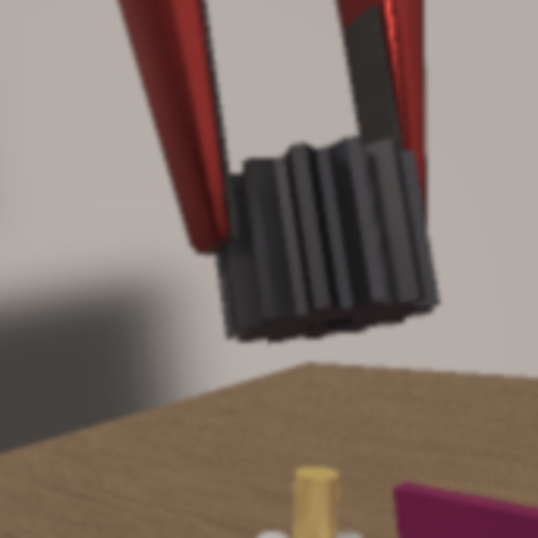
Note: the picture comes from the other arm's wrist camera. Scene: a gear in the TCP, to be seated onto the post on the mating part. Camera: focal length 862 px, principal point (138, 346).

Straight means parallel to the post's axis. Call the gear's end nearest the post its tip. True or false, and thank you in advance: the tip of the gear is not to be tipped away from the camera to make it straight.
False
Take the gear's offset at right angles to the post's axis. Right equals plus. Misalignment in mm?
1.2 mm
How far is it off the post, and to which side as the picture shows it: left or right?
1.2 mm to the right
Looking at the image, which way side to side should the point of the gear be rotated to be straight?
Left
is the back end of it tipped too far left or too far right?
left
